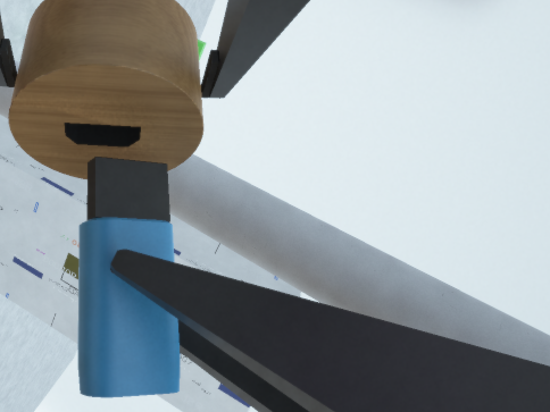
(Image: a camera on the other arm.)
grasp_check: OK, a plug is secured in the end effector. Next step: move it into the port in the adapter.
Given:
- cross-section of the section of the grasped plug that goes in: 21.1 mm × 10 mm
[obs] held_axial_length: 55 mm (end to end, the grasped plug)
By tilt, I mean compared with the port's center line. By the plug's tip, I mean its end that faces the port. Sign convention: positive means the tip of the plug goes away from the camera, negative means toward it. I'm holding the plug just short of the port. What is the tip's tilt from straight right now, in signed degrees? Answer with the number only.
-17.3
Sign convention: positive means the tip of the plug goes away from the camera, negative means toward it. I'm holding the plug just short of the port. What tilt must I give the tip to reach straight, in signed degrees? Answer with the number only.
17.3
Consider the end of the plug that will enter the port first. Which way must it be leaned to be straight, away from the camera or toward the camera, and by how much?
Away from the camera, 17.3°
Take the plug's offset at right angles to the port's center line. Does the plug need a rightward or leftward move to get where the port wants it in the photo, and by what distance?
Leftward, 6.7 mm
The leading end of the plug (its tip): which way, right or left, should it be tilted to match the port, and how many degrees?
Right, 4.2°
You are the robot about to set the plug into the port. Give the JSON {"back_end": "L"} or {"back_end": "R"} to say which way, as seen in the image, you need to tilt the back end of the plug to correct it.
{"back_end": "L"}
